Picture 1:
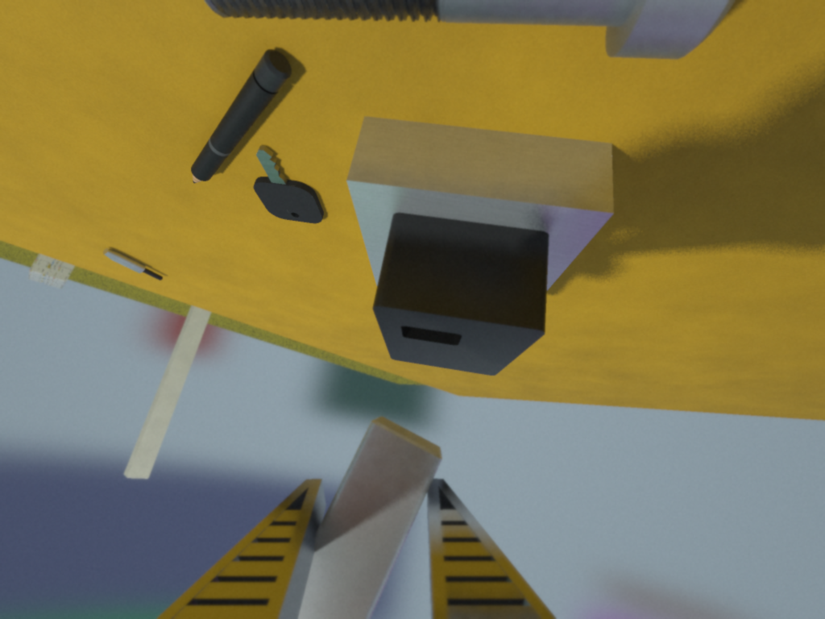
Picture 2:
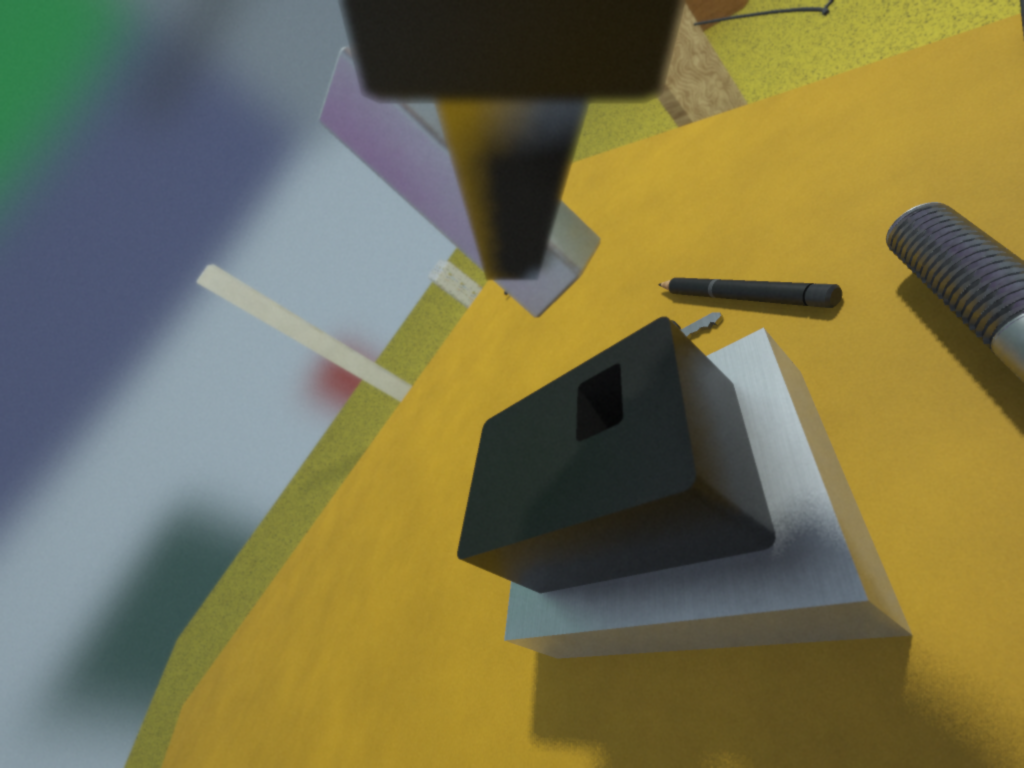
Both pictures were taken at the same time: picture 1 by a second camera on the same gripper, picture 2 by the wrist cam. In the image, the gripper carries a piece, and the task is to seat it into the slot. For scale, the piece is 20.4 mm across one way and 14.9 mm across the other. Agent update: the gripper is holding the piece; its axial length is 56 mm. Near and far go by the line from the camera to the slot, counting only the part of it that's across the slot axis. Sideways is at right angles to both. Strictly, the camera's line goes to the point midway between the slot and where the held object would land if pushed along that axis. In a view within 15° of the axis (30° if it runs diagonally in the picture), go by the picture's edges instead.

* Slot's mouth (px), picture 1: [430, 336]
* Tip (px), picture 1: [409, 434]
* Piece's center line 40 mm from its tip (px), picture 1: [339, 582]
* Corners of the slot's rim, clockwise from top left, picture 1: [400, 325], [462, 334], [457, 346], [402, 337]
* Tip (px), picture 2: [570, 279]
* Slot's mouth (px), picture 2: [598, 401]
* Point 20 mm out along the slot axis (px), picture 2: [547, 362]
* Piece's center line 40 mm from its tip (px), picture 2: [425, 142]
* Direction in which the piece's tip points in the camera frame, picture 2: [0.75, 0.65, 0.15]
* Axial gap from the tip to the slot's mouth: 34.1 mm
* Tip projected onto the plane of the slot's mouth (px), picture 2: [662, 364]
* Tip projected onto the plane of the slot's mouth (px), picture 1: [427, 317]
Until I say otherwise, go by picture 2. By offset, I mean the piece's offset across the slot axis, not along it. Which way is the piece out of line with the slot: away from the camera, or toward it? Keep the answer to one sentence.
It is out of line toward the camera.
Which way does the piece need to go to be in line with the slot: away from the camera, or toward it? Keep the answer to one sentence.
It needs to go away from the camera.
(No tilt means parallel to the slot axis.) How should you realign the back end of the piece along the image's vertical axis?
Tilt it down
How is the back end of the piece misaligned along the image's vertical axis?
Tilted up
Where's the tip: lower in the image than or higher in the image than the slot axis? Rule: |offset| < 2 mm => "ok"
Higher
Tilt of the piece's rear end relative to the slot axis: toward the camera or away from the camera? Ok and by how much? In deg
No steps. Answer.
Away, 19 degrees
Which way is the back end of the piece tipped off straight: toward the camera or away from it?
The back end is tipped away from the camera.
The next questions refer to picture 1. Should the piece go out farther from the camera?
Yes
